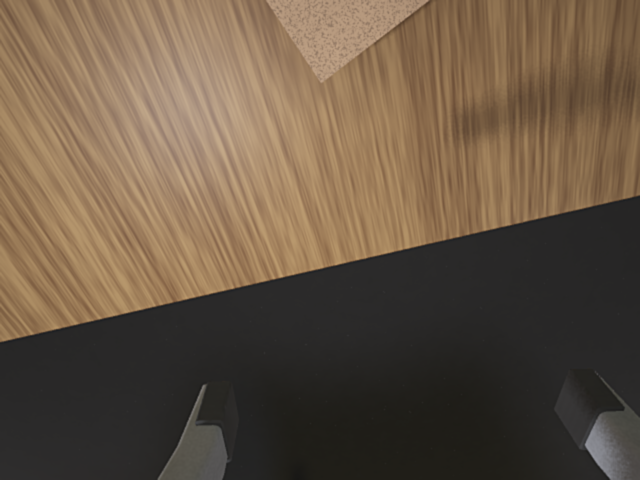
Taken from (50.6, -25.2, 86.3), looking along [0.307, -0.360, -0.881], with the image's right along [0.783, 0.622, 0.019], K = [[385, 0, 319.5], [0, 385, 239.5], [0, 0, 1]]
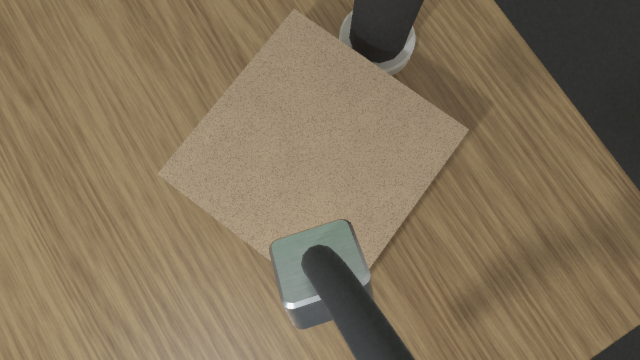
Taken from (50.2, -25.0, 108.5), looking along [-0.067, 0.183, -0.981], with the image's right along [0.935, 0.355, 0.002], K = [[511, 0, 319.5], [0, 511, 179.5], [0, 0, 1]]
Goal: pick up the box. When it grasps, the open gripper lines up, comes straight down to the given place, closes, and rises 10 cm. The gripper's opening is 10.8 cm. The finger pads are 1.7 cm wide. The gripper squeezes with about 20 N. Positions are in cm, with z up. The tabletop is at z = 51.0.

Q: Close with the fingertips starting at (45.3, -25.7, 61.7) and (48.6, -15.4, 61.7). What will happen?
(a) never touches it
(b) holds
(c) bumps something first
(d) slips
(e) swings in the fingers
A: a
